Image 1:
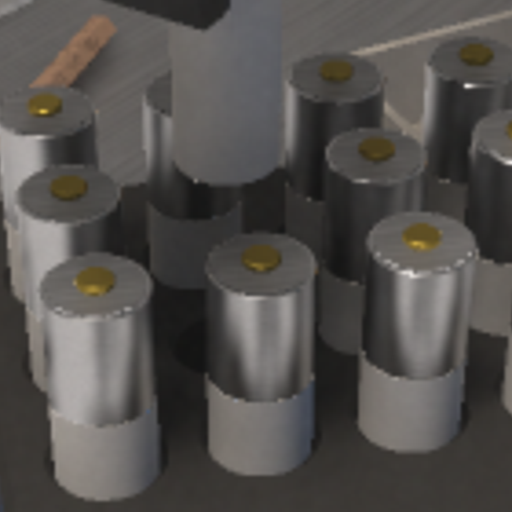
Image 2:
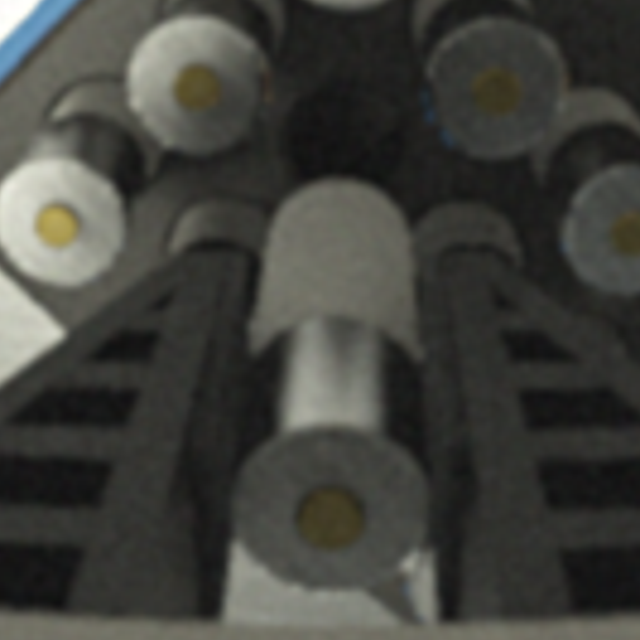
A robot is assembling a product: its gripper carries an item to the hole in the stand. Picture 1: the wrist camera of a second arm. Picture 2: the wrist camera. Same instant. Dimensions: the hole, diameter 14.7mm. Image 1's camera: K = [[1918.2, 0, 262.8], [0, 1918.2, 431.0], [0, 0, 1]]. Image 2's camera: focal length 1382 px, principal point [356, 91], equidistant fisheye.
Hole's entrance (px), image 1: [226, 340]
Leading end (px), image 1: [226, 158]
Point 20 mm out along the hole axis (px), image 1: [225, 227]
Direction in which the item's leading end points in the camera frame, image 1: [-0.01, 0.75, 0.66]
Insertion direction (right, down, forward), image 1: [-0.01, 0.75, 0.66]
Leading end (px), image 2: [338, 245]
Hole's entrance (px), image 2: [346, 144]
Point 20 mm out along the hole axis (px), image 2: [345, 199]
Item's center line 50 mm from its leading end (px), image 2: [330, 513]
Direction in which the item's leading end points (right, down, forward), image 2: [0.00, -0.27, 0.96]
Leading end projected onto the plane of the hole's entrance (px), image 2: [342, 149]
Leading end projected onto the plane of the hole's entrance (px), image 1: [228, 344]
